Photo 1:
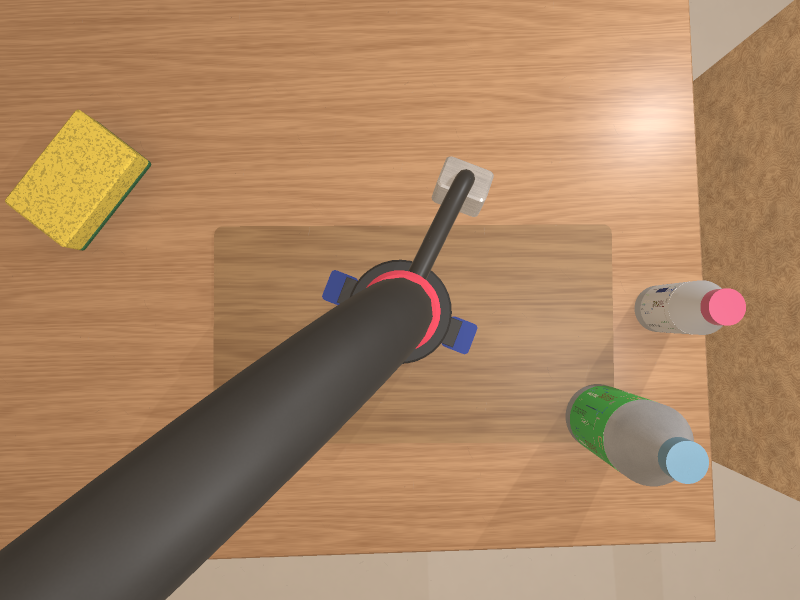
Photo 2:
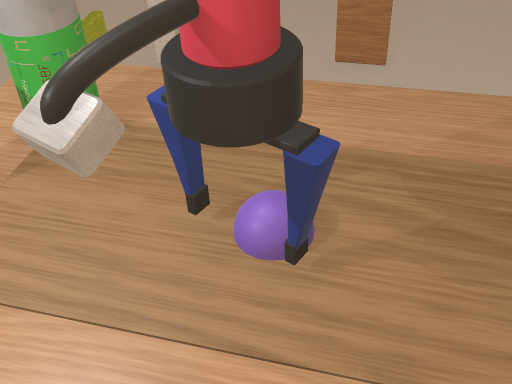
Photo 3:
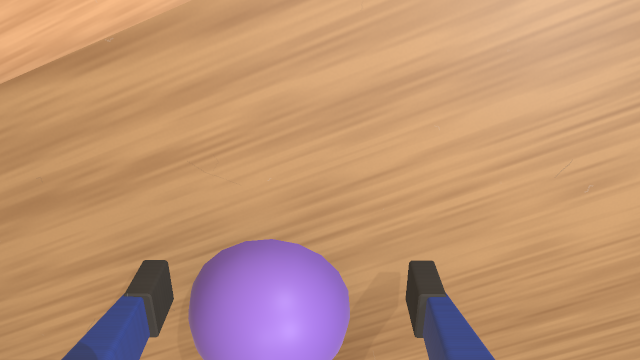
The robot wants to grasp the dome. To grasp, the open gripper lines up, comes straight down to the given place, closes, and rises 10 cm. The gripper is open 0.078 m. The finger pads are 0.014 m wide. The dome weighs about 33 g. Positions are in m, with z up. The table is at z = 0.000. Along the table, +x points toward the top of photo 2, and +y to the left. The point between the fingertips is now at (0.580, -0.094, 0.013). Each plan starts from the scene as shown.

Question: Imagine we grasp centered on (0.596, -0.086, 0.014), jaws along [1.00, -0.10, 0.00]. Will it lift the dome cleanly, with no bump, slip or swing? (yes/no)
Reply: no

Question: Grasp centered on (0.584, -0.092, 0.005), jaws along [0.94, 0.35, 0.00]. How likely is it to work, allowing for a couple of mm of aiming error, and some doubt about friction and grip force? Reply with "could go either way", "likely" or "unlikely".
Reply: could go either way

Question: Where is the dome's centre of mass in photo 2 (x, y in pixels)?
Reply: (273, 219)

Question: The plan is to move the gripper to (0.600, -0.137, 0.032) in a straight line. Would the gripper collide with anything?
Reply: No

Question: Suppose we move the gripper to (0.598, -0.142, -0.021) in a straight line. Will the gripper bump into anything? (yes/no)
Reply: yes
